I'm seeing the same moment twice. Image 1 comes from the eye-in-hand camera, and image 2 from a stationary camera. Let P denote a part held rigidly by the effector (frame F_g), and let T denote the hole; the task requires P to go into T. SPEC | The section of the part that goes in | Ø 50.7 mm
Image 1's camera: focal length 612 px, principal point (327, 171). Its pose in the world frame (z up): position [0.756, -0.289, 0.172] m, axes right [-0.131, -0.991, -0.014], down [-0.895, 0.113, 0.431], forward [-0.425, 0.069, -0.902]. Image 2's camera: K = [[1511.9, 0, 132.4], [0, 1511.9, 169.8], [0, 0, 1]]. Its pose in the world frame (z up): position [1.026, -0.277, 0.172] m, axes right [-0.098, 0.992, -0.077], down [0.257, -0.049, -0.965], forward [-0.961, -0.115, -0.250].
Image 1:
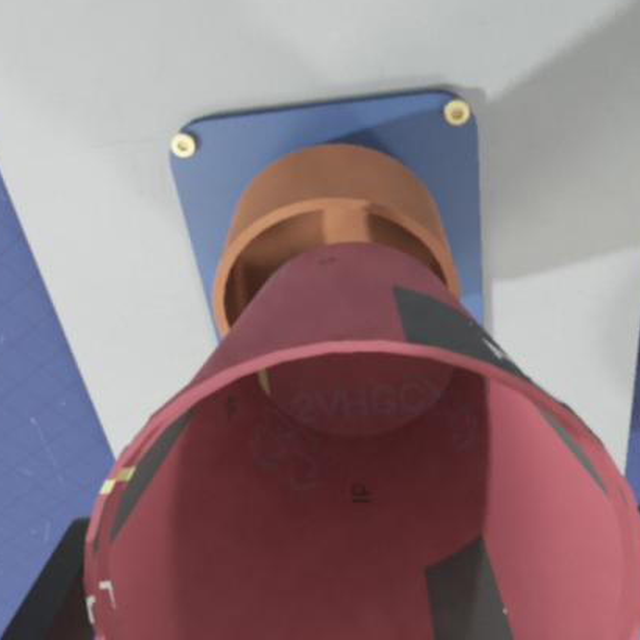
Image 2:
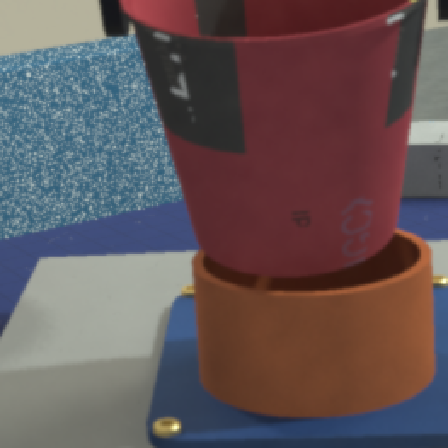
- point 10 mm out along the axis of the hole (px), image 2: (308, 217)

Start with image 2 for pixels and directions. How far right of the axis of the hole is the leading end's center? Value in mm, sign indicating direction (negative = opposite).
-3

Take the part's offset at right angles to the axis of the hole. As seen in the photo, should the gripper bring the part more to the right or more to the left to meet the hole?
It should bring it more to the right.
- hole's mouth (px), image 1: (336, 307)
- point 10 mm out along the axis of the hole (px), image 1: (335, 335)
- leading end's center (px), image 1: (353, 343)
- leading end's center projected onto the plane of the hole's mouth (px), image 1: (353, 325)
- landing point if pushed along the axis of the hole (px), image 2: (296, 248)
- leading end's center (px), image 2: (295, 224)

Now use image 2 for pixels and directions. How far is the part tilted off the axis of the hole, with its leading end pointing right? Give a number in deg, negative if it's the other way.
1
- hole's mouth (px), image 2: (310, 255)

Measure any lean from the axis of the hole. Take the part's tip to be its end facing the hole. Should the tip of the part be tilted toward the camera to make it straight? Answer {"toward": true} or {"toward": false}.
{"toward": true}

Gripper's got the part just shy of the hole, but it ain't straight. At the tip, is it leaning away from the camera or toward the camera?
Away

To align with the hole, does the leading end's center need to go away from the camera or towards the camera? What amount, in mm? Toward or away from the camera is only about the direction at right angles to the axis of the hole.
towards, 6 mm

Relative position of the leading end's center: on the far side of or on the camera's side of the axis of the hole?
far side
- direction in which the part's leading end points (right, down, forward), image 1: [0.02, -0.23, 0.97]
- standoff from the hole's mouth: 6 mm
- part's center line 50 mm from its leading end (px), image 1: (360, 505)
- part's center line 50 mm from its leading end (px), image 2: (281, 41)
